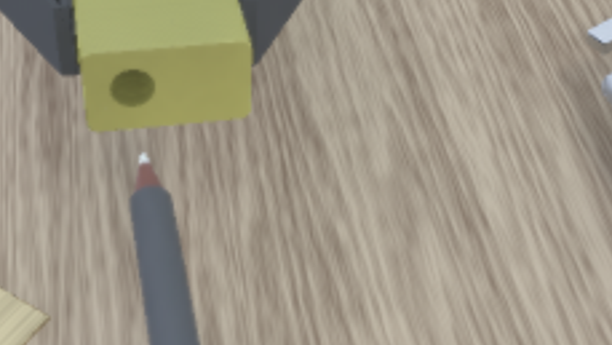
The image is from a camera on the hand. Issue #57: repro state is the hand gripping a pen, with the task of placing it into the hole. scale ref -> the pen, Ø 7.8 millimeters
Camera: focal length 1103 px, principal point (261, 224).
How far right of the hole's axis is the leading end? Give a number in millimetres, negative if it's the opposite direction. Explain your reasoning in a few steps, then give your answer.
Leading end at (142, 154), hole at (132, 88)
Gap along the axis ≈ 19.8 mm
Pushed straight in, it lands at (133, 94)
Its miss has a component of 0.1 px right
Scale that way ≈ 4.94 px/mm
Offset = 0.1 / 4.94 = 0.0 mm
=> 0.0
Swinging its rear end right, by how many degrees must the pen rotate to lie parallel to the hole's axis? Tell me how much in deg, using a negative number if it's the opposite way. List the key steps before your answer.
Leading end at (142, 154)
30 mm back along its center line: (160, 256)
If it were straight, that would be at (159, 264)
The difference has a component of 1.5 px right
At about 5.89 px/mm, that's 1.5 / 5.89 = 0.3 mm
Its rear end leans asin(0.3 / 30) = 1° that way, so its leading end points left
=> -1
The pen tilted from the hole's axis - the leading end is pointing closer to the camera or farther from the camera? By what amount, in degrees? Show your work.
Leading end at (142, 154)
30 mm back along its center line: (160, 256)
If it were straight, that would be at (159, 264)
The difference has a component of 7.6 px closer to the camera
At about 4.18 px/mm, that's 7.6 / 4.18 = 1.8 mm
Its rear end leans asin(1.8 / 30) = 3° that way, so its leading end points farther from the camera
=> 3° farther
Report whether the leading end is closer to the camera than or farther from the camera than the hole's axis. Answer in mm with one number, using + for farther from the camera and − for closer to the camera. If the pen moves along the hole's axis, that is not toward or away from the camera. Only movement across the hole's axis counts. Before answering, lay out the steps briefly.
Leading end at (142, 154), hole at (132, 88)
Gap along the axis ≈ 19.8 mm
Pushed straight in, it lands at (133, 94)
Its miss has a component of 6.0 px farther from the camera
Scale that way ≈ 4.03 px/mm
Offset = 6.0 / 4.03 = 1.5 mm
=> 1.5
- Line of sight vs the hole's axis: 36°
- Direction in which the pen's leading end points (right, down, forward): [-0.18, -0.62, 0.76]
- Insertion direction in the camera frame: [-0.17, -0.67, 0.72]
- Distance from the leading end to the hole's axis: 1.5 mm
